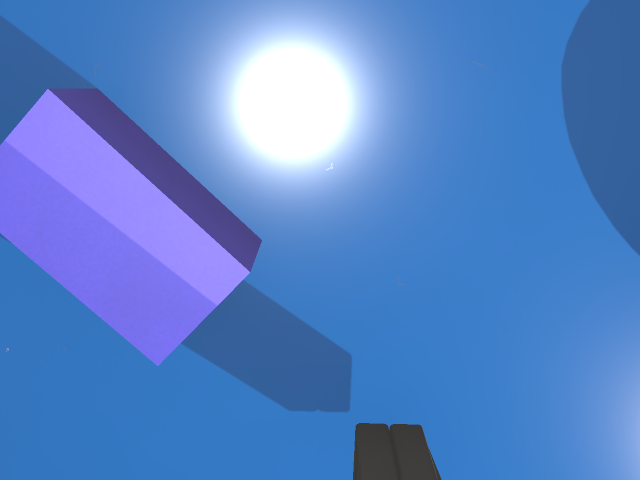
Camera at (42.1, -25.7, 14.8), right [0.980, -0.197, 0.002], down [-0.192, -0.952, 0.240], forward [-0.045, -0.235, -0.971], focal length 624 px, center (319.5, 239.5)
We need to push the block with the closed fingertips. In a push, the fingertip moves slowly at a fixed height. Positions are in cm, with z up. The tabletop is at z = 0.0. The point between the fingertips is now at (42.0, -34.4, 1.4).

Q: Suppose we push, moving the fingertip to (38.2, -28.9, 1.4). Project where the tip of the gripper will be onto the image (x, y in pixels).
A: (177, 267)

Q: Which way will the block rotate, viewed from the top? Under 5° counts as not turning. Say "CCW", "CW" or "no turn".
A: no turn
